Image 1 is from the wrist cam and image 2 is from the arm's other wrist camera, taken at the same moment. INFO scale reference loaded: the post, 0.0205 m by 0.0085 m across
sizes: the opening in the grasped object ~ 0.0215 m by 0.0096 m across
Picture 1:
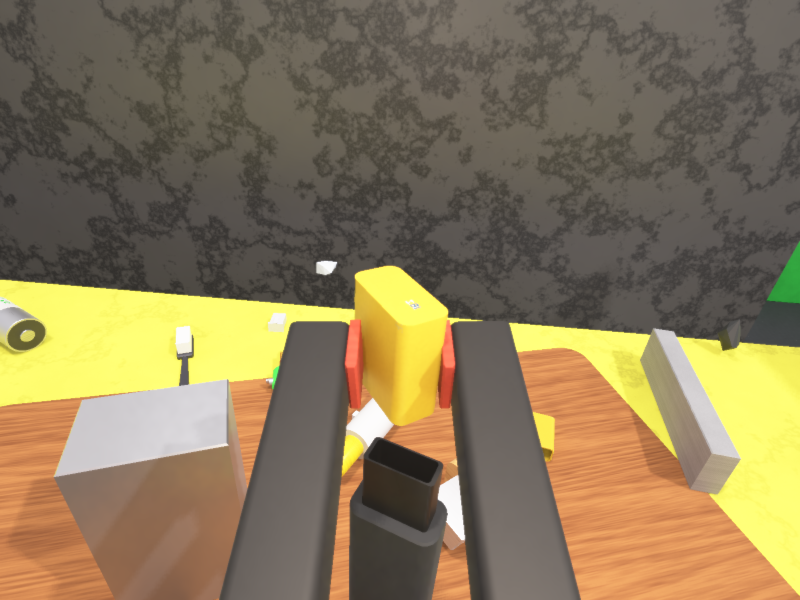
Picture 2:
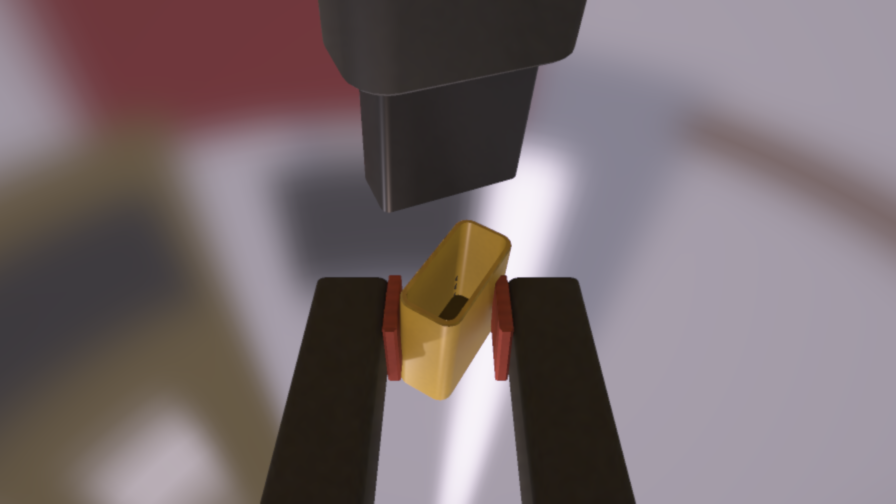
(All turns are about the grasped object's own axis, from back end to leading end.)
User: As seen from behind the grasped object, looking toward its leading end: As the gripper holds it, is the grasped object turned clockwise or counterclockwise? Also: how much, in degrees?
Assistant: 30 degrees counterclockwise
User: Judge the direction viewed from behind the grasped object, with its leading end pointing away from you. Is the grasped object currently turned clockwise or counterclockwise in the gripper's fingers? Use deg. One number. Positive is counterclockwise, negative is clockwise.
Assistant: 30
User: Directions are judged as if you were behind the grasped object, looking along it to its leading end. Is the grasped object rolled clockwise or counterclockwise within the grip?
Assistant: counterclockwise
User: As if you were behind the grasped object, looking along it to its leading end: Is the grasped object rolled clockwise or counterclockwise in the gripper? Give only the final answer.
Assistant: counterclockwise
